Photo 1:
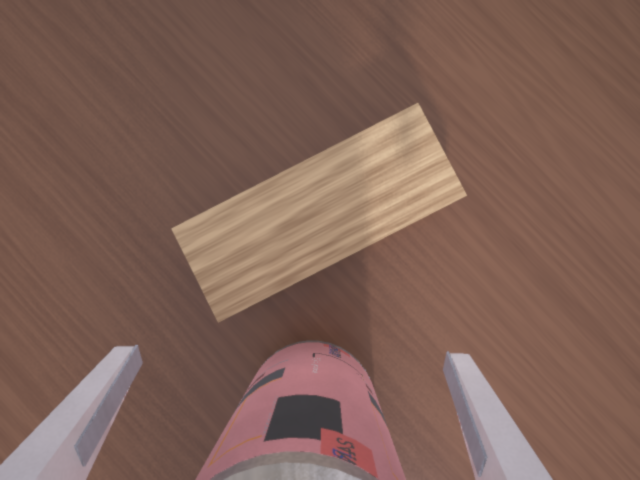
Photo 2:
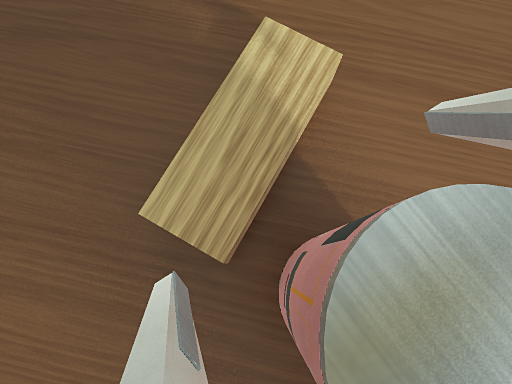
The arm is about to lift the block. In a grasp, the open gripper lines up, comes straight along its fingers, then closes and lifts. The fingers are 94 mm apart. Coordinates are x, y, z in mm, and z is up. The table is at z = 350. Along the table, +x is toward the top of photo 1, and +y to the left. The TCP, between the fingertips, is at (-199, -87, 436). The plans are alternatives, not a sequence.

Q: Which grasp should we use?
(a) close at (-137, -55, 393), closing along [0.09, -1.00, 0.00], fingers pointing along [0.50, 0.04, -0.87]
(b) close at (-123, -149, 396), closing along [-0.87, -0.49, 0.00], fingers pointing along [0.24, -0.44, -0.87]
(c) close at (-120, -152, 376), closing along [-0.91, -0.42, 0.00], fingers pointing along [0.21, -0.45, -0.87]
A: (c)
